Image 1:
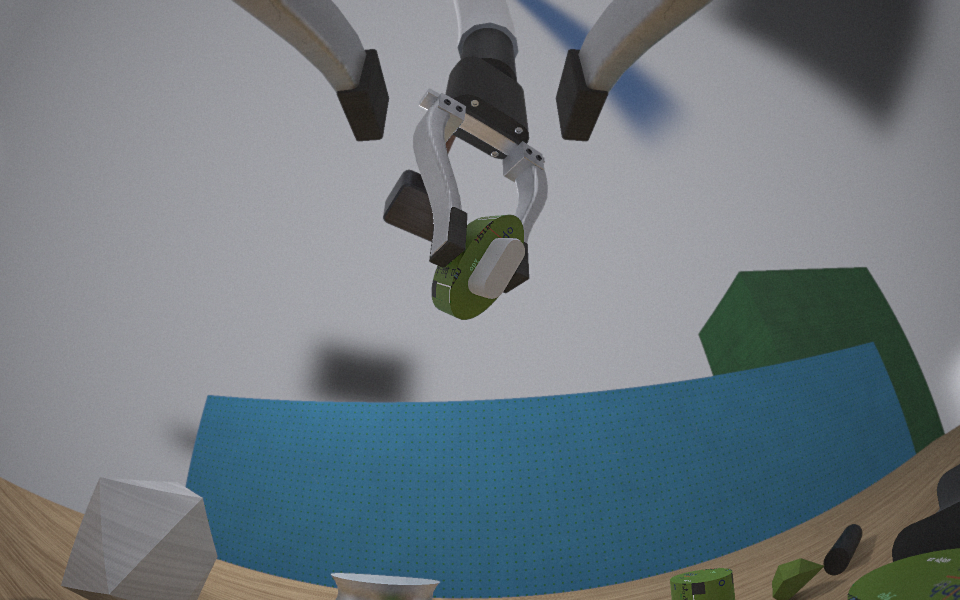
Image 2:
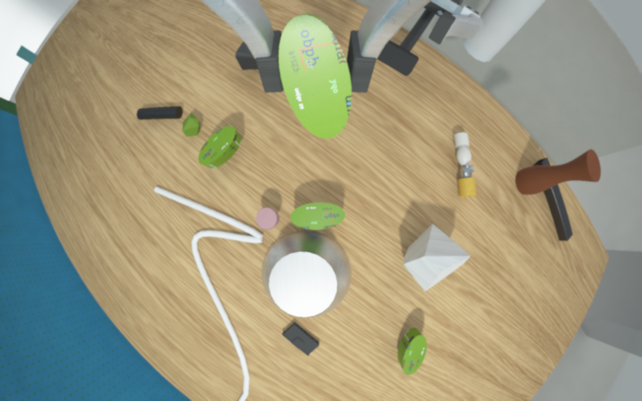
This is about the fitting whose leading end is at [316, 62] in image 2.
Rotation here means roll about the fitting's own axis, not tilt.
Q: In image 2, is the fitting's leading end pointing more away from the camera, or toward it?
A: away

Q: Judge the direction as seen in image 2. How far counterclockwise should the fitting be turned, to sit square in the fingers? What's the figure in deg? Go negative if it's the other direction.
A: -13

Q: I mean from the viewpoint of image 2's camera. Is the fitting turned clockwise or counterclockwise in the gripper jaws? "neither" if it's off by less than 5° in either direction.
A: counterclockwise
